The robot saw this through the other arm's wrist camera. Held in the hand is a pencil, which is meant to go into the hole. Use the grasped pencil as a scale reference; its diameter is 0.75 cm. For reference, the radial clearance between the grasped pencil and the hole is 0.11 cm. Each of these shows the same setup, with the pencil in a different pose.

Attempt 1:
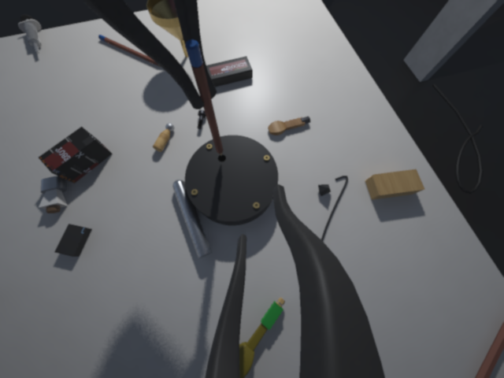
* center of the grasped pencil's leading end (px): (221, 155)

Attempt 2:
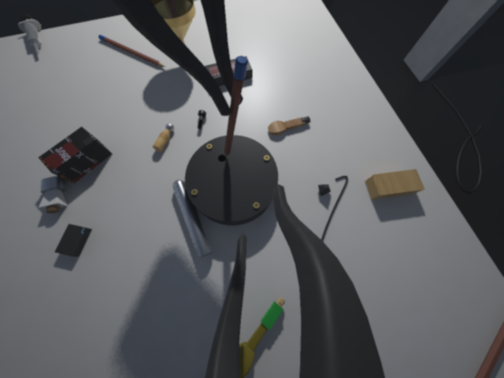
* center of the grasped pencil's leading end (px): (226, 156)

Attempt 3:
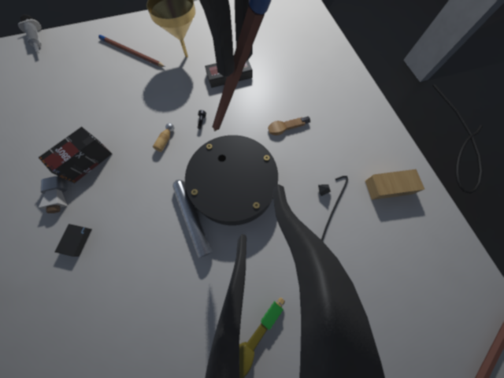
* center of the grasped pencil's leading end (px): (214, 131)

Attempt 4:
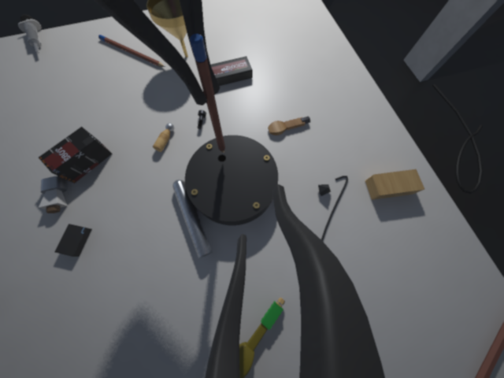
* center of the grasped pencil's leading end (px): (223, 153)
